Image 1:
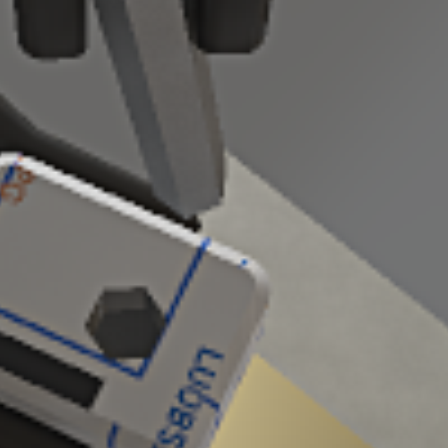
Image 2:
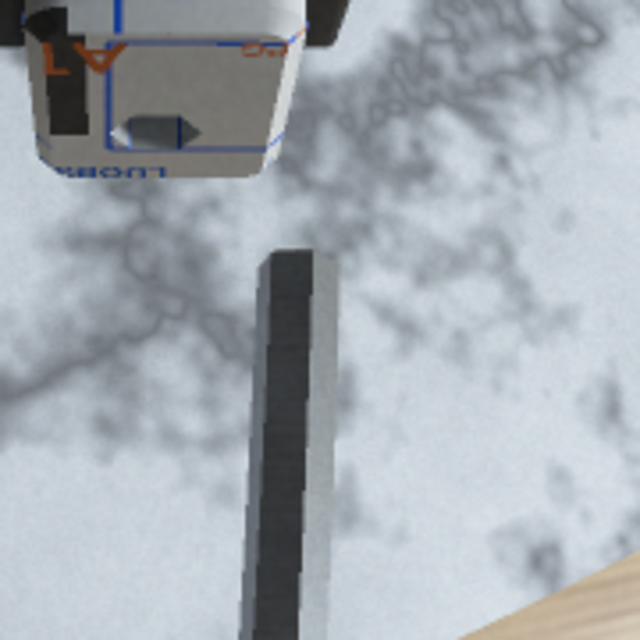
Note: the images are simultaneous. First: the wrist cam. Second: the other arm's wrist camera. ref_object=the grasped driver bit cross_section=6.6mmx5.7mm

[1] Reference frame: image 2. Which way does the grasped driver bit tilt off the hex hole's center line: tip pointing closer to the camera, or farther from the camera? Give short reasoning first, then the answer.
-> Tip at (298, 261)
20 mm back along its center line: (289, 506)
If it were straight, that would be at (307, 510)
The difference has a component of 3.0 px closer to the camera
At about 2.64 px/mm, that's 3.0 / 2.64 = 1.1 mm
Its tail end leans asin(1.1 / 20) = 3° that way, so its tip points farther from the camera
Final answer: farther
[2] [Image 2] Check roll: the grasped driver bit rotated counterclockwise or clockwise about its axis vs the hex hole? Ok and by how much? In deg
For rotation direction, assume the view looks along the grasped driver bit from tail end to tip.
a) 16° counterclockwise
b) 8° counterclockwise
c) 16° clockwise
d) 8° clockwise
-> a
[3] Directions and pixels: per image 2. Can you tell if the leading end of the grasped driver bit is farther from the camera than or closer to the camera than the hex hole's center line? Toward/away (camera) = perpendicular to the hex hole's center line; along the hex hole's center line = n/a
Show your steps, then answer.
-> Image 2: tip at (298, 261), hex hole at (156, 133)
Image 1: tip at (191, 183), hex hole at (126, 323)
Let g be the gap along the axis, d the offset away from image 2's camera, and s the offset to the right in image 2
s ≈ 11.2 mm
In image 2 it looks 10.2 mm out along the axis: 0.91 g + 0.42 d - 0.02 s = 10.2
In image 1 it looks 6.4 mm across the axis (right is positive): 0.91 d + 0.42 s = 6.4
Solving: g = 10.6 mm, d = 1.9 mm
Final answer: farther
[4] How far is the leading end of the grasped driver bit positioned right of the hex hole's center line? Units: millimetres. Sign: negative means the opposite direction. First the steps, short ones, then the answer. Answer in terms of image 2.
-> Tip at (298, 261), hex hole at (156, 133)
Gap along the axis ≈ 10.6 mm
Pushed straight in, it lands at (293, 139)
Its miss has a component of 137.5 px right
Scale that way ≈ 12.31 px/mm
Offset = 137.5 / 12.31 = 11.2 mm
Final answer: 11.2
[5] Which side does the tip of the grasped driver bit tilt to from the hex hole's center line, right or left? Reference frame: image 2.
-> right
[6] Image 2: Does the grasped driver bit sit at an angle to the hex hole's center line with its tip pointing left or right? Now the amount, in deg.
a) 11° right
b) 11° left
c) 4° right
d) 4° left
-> c
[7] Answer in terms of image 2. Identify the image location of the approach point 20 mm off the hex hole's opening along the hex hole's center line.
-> (157, 371)
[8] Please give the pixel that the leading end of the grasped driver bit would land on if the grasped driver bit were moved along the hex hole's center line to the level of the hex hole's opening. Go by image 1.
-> (189, 218)
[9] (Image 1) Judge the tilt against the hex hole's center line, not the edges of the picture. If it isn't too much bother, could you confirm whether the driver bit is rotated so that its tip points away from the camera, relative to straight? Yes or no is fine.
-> Yes
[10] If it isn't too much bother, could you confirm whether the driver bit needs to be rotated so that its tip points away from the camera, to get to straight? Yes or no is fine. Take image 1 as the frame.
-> No
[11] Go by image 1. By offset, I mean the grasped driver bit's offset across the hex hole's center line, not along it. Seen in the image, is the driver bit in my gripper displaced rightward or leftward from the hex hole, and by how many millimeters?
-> Rightward, 5.7 mm
